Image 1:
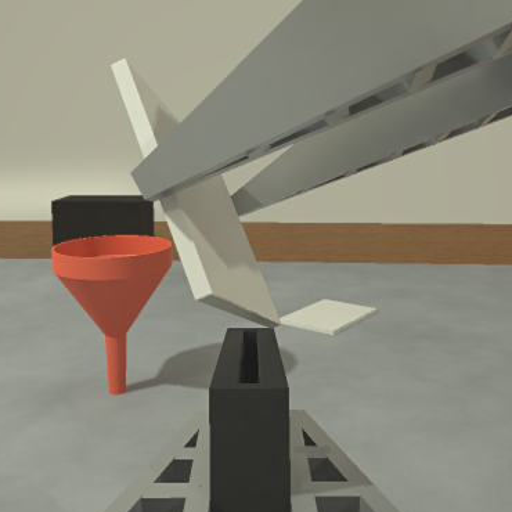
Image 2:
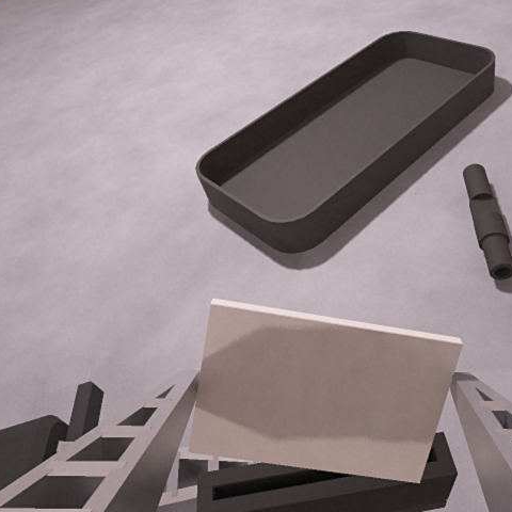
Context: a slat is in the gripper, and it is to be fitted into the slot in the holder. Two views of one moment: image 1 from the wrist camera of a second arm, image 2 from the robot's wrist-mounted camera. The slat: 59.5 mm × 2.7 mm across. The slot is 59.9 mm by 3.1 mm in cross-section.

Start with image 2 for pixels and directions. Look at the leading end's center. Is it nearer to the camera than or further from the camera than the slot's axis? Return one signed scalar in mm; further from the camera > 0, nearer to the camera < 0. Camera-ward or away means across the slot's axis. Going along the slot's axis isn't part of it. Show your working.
Image 2: leading end at [306, 464], slot at [328, 473]
Image 1: leading end at [248, 315], slot at [249, 350]
Let g be the gap along the axis, d the offset away from image 2's camera, and s the offset to the right in image 2
s ≈ -5.6 mm
In image 2 it looks 1.9 mm out along the axis: 0.37 g + 0.93 d + 0.05 s = 1.9
In image 1 it looks 6.3 mm out along the axis: 0.99 g + 0.02 d + 0.15 s = 6.3
Solving: g = 7.2 mm, d = -0.5 mm
So: -0.5

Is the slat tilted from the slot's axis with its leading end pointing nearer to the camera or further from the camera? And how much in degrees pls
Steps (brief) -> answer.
Leading end at [306, 464]
30 mm back along its center line: [329, 364]
If it were straight, that would be at [303, 405]
The difference has a component of 46.1 px further from the camera
At about 4.05 px/mm, that's 46.1 / 4.05 = 11.4 mm
Its back end leans asin(11.4 / 30) = 22° that way, so its leading end points nearer to the camera
So: 22° nearer

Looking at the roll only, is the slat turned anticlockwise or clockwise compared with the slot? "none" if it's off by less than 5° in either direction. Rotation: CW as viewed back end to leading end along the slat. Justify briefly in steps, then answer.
Across its leading end, its midline runs from [189, 449] to [418, 479]
Matched to the slot, that would run from [186, 465] to [413, 463]
So it's rolled about 10° clockwise
So: clockwise

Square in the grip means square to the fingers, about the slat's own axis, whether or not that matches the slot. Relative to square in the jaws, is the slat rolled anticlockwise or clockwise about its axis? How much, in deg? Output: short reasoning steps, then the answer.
Across its leading end, its midline runs from [189, 449] to [418, 479]
Square in the fingers, that would run from [190, 445] to [419, 483]
So it's rolled about 2° anticlockwise
So: 2° anticlockwise
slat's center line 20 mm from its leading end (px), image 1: [211, 220]
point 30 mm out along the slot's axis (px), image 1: [248, 195]
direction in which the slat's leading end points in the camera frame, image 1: [0.36, 0.87, -0.32]
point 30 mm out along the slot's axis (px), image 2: [328, 418]
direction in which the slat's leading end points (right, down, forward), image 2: [-0.20, 0.94, 0.27]
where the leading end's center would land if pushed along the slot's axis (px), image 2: [306, 476]
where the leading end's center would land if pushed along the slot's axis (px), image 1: [248, 355]
